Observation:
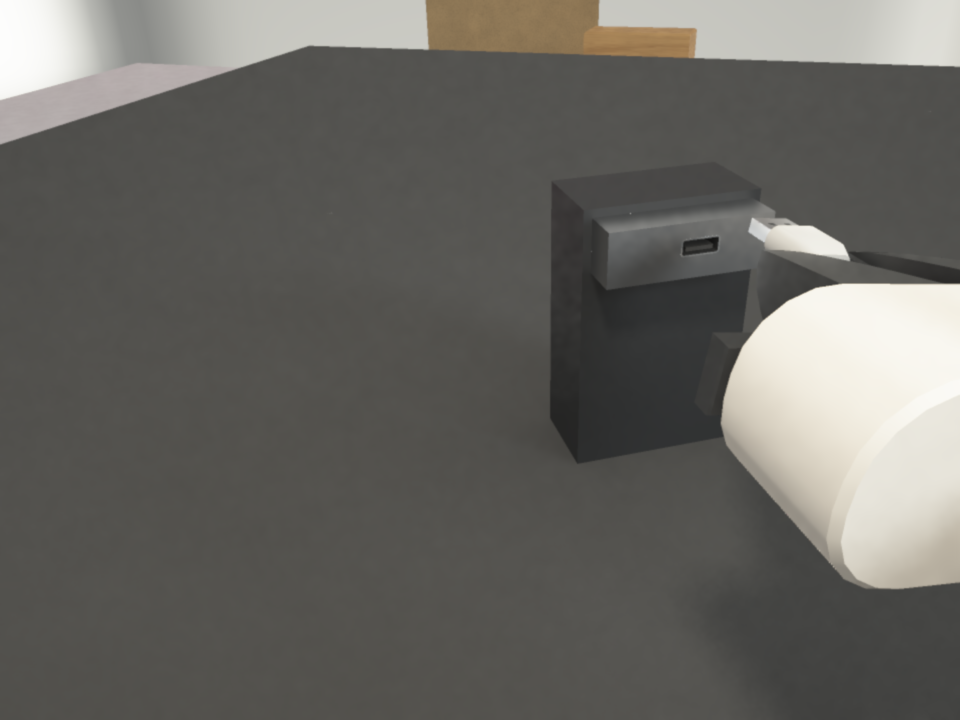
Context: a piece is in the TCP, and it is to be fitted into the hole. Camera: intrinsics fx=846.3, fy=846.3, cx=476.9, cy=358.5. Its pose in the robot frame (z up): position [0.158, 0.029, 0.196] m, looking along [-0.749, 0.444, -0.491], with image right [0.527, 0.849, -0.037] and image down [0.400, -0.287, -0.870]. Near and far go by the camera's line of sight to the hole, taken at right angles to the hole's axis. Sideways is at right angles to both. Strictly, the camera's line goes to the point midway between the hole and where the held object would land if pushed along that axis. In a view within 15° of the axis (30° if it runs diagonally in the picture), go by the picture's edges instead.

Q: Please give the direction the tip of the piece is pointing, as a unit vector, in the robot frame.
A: [-0.95, 0.30, 0.00]

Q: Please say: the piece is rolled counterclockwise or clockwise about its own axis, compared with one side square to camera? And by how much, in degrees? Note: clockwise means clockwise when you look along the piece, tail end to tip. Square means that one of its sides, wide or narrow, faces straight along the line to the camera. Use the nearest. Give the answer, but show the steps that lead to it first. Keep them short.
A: Across its tip, its midline runs from (765, 232) to (769, 217)
Square to the camera, that would run from (762, 231) to (772, 218)
So it's rolled about 25° counterclockwise
=> Counterclockwise, 25°

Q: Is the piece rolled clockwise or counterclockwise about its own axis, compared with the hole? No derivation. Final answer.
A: Clockwise

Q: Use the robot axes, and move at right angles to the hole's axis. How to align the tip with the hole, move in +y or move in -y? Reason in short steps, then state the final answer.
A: Move down in the image ≈ 16.5 mm, along [-0.18, -0.57, -0.80]
Move away from the camera ≈ 1.6 mm, along [0.25, 0.77, -0.59]
y: 16.5 × -0.57 + 1.6 × 0.77 = -8.2 mm
=> -y

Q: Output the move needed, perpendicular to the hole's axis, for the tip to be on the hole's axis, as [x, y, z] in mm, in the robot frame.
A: [-2.6, -8.1, -14.2]

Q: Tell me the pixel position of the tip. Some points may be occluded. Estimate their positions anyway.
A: (767, 225)

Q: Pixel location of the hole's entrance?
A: (700, 246)

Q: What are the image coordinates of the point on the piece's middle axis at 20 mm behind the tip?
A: (806, 249)

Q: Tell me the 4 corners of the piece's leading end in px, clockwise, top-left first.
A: (751, 217), (787, 218), (783, 232), (747, 232)

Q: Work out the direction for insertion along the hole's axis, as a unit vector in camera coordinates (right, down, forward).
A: [-0.24, -0.47, 0.85]

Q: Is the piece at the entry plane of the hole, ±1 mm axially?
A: No

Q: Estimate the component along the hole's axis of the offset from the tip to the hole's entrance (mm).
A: 22.9 mm

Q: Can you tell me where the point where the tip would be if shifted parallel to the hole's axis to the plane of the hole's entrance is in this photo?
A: (729, 201)
